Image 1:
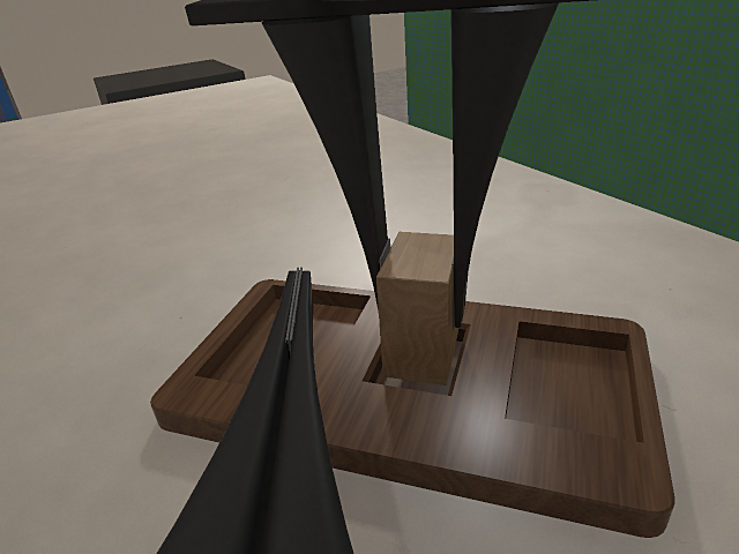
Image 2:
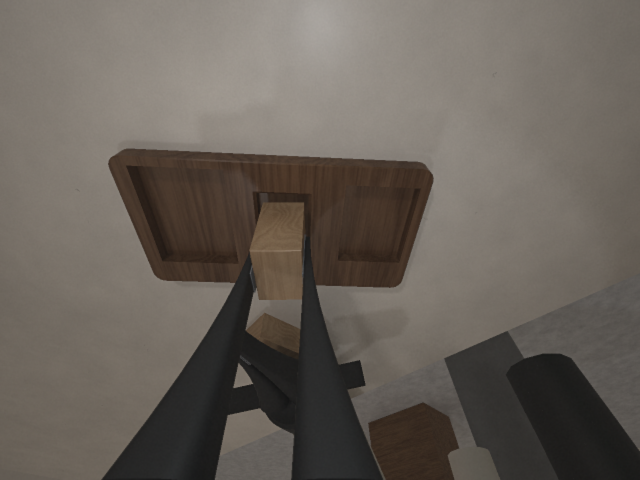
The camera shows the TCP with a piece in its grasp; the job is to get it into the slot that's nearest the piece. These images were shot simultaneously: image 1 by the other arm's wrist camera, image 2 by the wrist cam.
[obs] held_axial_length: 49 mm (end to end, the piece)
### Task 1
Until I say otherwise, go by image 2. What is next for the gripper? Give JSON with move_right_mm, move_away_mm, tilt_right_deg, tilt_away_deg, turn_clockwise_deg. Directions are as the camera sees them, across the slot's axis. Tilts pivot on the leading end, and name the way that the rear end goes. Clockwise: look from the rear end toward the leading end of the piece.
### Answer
{"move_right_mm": -1.9, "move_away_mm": -0.9, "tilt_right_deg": -1, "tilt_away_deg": 0, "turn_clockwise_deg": 3}

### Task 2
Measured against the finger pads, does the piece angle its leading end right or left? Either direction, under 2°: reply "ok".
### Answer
ok
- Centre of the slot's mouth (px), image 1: (419, 351)
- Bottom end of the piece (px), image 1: (422, 352)
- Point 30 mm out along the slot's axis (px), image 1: (417, 294)
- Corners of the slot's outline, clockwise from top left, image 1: (396, 317), (465, 326), (447, 391), (367, 378)
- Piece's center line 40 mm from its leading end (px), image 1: (421, 275)
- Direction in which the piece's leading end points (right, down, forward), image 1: [0.06, 0.85, 0.52]
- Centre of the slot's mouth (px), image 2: (283, 224)
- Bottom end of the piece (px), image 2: (285, 226)
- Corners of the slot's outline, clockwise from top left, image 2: (255, 194), (308, 196), (307, 250), (261, 248)
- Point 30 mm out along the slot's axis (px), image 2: (278, 252)
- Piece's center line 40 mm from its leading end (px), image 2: (280, 265)
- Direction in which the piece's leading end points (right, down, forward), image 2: [-0.02, -0.61, 0.79]
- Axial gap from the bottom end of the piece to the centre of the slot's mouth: 0.3 mm
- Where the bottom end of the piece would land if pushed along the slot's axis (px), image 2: (285, 225)
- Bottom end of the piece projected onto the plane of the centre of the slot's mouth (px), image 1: (422, 353)

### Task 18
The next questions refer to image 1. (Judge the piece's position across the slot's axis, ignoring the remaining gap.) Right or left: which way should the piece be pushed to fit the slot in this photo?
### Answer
It should be pushed to the left.

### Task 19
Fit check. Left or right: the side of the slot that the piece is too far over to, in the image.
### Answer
Right
